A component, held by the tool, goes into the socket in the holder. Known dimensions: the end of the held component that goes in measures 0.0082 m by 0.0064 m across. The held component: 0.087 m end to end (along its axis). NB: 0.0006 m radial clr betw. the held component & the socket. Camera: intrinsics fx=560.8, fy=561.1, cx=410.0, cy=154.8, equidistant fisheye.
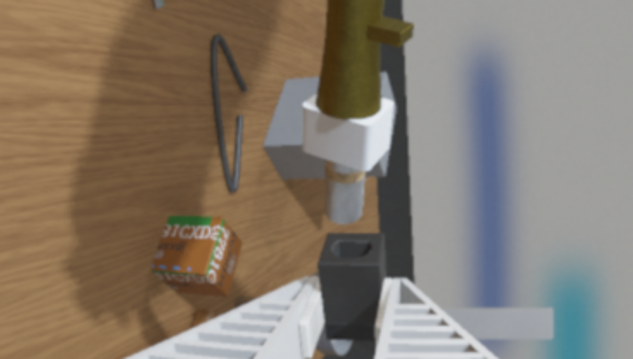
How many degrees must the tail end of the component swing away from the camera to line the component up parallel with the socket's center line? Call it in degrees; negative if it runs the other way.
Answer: 11
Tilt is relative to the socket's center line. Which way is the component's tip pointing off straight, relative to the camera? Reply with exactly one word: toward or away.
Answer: away
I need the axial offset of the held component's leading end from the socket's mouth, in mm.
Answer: 14 mm
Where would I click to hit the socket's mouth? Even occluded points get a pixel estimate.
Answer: (351, 247)
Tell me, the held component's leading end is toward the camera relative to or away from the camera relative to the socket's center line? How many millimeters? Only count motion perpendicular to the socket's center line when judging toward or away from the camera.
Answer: toward, 8 mm
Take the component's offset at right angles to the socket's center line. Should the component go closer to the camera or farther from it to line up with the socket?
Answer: Farther
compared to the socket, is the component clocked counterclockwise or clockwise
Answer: clockwise
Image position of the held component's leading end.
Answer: (343, 212)
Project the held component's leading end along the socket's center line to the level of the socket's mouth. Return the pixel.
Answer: (347, 266)
